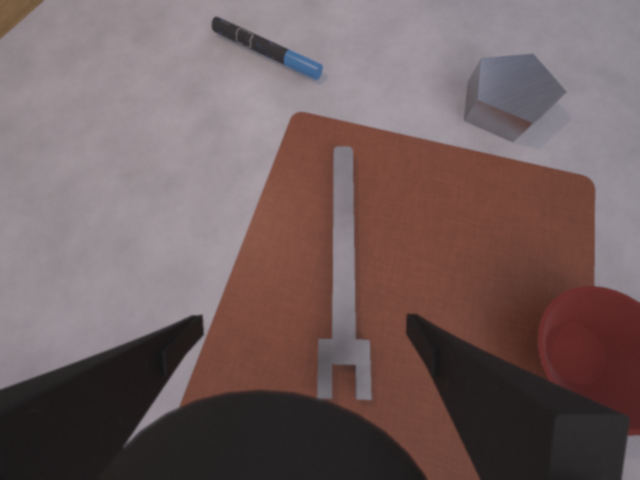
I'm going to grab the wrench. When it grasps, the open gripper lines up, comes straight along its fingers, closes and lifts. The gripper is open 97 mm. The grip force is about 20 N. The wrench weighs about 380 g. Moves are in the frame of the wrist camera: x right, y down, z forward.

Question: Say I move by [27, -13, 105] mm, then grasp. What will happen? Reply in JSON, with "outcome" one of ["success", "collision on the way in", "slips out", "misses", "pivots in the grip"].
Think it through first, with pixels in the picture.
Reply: Open fingertips: [285, 272] and [400, 271]
Their height above the table: 9 mm
Way in: clear.
The fingers overlap it by 4 mm from their tips.
Width at the pads: 17 mm
Once gripped, the pads press on it head-on.
Weight: about 380 g
Center of mass: [343, 268]
The pads can hold that.
Answer: {"outcome": "success"}
